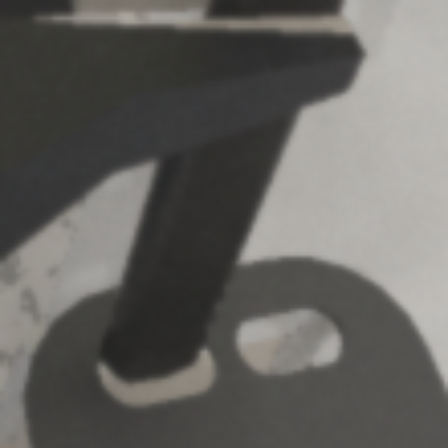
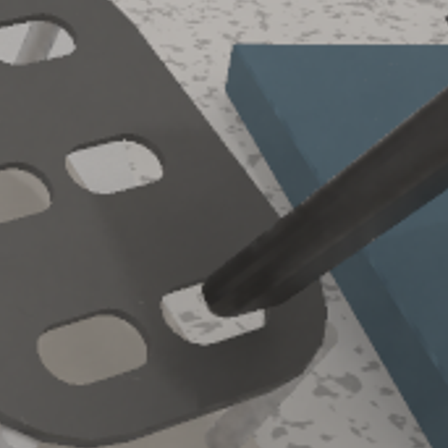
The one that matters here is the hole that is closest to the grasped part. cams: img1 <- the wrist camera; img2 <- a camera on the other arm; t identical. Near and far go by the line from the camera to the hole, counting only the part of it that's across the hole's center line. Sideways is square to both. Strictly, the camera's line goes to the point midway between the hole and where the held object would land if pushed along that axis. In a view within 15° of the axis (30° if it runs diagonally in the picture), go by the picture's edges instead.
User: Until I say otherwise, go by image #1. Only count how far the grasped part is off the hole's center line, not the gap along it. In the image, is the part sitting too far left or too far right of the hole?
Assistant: Left
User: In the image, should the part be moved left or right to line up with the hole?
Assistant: Right
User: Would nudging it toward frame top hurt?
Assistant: No
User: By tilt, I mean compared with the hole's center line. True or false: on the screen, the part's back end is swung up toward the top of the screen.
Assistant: True
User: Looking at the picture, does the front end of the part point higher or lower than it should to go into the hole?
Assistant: lower
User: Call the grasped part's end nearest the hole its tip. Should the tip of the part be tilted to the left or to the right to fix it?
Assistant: The tip should be tilted to the left.
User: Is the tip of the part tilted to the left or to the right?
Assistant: The tip is tilted to the right.
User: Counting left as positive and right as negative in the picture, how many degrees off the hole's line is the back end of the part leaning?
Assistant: 4°
